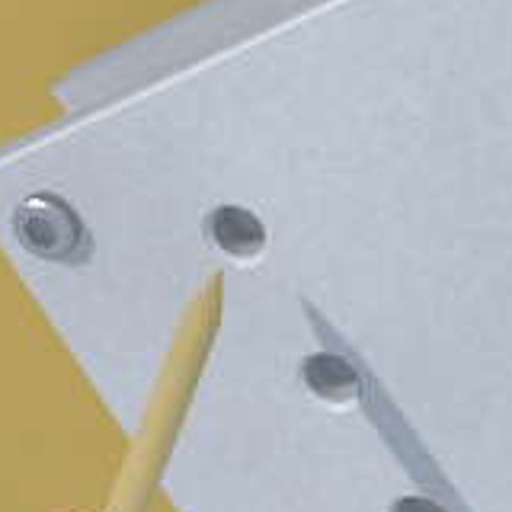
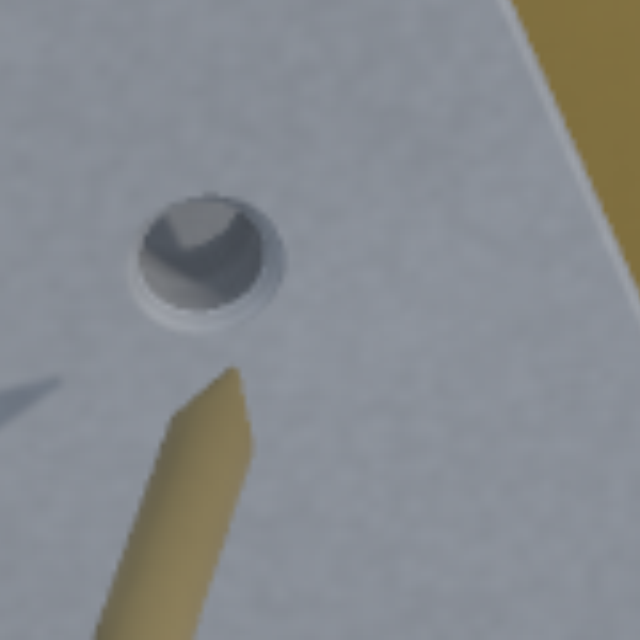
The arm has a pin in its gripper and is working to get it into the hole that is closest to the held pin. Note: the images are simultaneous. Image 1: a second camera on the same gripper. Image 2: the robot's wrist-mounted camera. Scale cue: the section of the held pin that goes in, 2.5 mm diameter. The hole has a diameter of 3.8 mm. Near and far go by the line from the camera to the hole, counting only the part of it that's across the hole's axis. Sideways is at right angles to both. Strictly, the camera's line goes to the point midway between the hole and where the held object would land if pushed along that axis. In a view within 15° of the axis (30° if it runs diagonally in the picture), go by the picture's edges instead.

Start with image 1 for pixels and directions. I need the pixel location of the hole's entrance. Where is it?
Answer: (235, 236)
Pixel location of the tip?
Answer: (220, 270)
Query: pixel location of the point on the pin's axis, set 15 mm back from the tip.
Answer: (145, 463)
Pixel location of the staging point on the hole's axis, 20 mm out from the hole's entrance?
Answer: (103, 400)
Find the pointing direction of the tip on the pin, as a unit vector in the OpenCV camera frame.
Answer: [0.34, -0.77, 0.53]
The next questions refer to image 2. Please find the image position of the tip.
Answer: (233, 372)
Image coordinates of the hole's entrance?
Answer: (205, 265)
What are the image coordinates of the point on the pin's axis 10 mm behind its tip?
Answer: (168, 562)
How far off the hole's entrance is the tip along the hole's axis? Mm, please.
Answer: 4.5 mm
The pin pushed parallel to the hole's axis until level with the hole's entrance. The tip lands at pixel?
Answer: (204, 290)
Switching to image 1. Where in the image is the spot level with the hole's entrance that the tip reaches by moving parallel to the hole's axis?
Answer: (247, 237)
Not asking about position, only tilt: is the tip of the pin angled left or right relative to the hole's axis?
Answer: left
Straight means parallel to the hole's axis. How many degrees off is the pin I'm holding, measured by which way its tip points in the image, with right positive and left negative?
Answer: -14°
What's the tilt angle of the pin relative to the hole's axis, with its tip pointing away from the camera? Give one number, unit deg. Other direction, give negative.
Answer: -16
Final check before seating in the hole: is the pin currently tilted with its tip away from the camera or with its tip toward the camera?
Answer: It is tilted with its tip 16° toward the camera.
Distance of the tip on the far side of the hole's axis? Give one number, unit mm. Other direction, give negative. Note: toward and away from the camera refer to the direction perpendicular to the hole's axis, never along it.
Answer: -0.6
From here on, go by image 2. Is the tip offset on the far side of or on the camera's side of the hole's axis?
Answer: far side
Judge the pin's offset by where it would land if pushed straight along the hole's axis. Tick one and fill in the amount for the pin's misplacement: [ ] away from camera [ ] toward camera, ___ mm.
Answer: Away from camera, 0.8 mm
